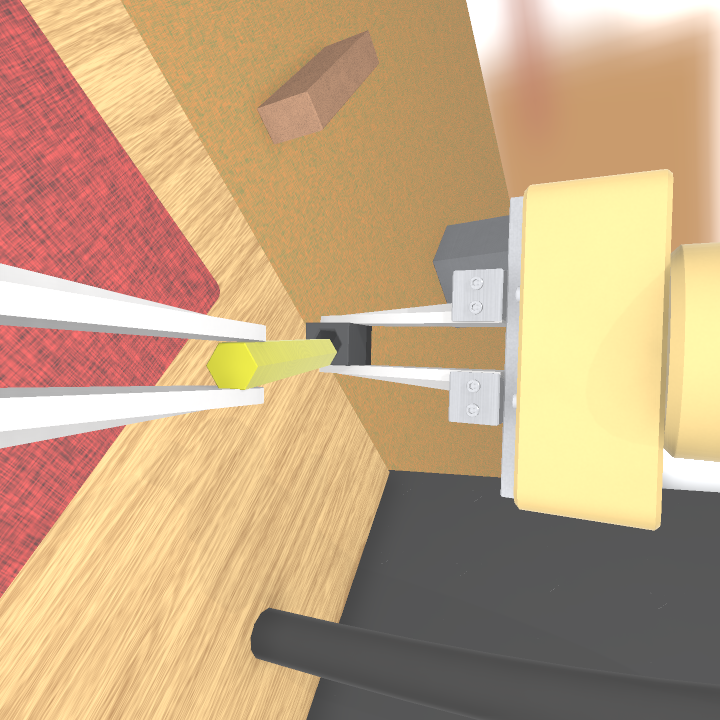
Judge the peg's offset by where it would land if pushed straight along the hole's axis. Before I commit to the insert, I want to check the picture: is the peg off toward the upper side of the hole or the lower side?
It's off toward the lower side in the picture.
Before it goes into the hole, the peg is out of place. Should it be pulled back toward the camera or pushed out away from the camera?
Pushed out
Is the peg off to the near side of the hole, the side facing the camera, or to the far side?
near
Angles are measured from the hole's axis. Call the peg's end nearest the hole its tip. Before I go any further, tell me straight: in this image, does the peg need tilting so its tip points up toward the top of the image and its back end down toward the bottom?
No
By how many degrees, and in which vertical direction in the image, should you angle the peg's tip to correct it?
2° down
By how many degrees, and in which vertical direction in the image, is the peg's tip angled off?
2° up
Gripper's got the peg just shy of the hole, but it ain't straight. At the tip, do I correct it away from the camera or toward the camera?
Toward
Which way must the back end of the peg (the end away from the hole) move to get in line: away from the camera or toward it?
Away from the camera
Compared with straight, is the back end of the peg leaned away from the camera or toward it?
Toward the camera
